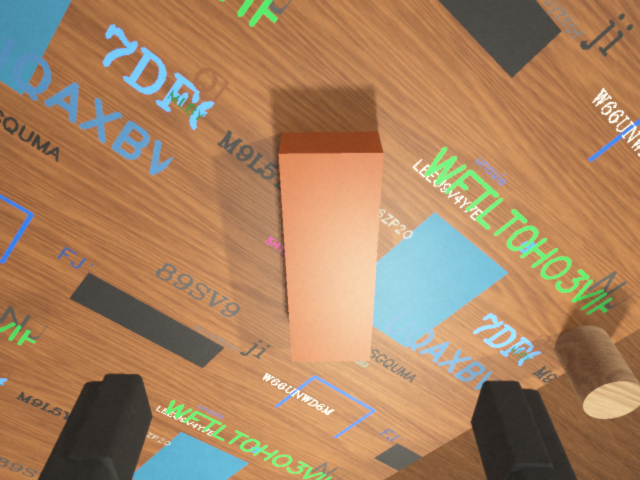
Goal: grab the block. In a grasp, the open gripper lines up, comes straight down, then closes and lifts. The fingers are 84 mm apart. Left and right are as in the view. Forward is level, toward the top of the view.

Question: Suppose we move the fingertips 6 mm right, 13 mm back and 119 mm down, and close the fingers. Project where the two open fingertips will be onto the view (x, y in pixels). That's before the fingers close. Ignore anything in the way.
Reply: [239, 203] and [419, 207]

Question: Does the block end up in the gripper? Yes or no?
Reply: Yes

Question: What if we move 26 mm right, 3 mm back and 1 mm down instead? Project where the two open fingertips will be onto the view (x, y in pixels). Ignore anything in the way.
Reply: [251, 400] and [571, 405]
